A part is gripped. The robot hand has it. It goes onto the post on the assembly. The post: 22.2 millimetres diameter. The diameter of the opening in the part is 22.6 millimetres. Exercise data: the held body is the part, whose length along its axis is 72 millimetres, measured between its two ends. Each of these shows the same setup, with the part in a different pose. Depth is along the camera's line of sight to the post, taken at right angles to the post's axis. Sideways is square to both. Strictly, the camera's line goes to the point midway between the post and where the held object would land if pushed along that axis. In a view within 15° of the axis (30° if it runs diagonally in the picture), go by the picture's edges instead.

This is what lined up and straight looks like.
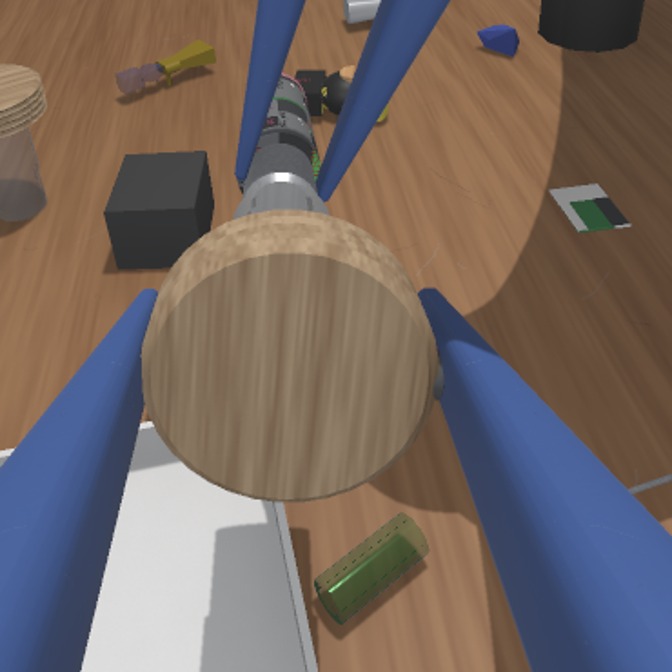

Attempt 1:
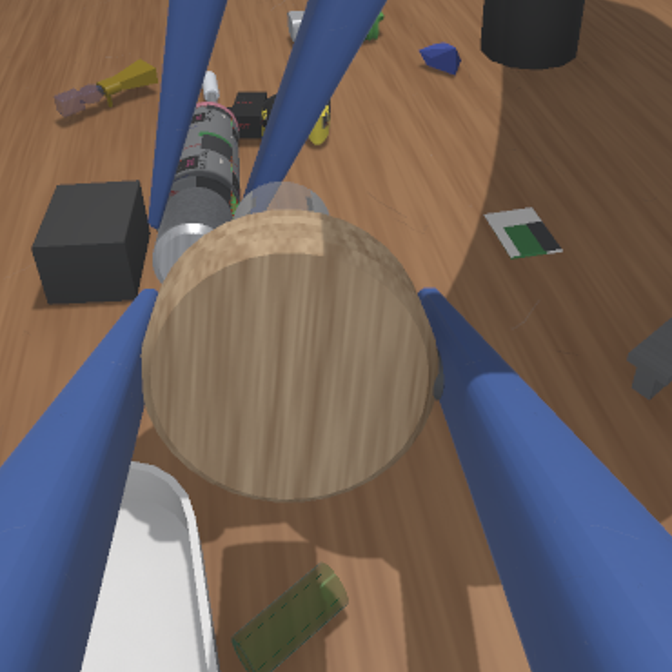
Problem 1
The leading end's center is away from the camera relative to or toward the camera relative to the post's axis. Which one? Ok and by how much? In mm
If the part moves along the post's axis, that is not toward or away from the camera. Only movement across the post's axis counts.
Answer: toward, 12.0 mm
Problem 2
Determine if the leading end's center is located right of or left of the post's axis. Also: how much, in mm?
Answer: right, 24.4 mm
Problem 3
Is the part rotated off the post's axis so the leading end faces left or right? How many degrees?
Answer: right, 2.5 degrees
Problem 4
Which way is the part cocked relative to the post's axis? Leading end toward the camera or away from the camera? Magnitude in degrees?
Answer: 0.0 degrees
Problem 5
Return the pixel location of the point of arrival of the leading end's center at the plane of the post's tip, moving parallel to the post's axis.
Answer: (280, 221)

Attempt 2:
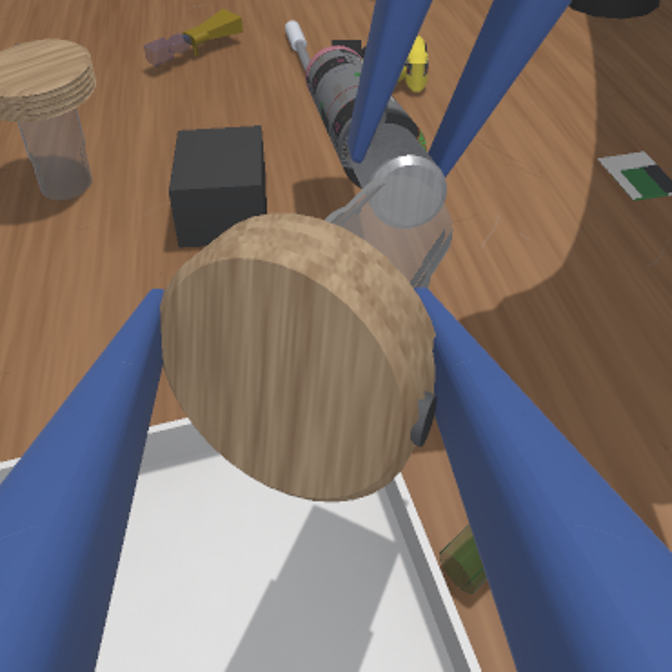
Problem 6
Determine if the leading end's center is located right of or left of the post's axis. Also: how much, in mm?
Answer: left, 5.4 mm
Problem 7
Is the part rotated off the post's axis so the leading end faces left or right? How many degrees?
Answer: right, 27.8 degrees
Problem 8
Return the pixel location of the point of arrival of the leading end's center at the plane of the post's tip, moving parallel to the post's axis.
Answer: (387, 196)
